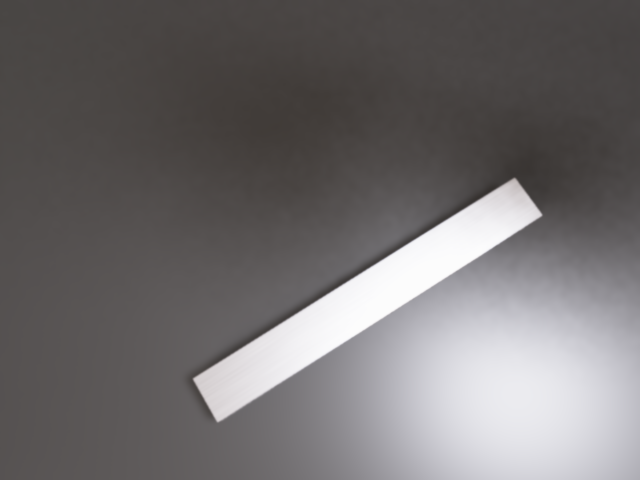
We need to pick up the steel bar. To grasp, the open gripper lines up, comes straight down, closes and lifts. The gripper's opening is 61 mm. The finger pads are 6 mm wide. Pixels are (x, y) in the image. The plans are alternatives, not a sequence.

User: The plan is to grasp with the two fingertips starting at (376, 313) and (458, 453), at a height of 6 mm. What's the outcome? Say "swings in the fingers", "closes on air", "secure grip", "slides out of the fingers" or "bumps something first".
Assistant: bumps something first

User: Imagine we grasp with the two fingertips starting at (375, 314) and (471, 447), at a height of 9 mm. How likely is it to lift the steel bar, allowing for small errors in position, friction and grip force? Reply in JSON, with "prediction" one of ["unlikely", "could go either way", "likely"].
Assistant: {"prediction": "unlikely"}

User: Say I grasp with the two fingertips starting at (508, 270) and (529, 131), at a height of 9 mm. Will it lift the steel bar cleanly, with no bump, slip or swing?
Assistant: No.

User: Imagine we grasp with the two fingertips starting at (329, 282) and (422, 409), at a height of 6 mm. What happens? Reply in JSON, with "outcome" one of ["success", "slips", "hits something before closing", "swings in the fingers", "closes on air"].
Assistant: {"outcome": "success"}

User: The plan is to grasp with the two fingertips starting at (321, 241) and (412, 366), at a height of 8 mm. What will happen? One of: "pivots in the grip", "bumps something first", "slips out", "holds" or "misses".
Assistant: holds

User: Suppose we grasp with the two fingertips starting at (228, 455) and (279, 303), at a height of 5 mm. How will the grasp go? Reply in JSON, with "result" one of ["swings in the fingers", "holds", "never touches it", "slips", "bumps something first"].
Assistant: {"result": "swings in the fingers"}

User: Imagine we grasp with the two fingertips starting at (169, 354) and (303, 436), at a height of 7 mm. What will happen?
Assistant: It swings in the fingers, since they grip too far from its center of mass.
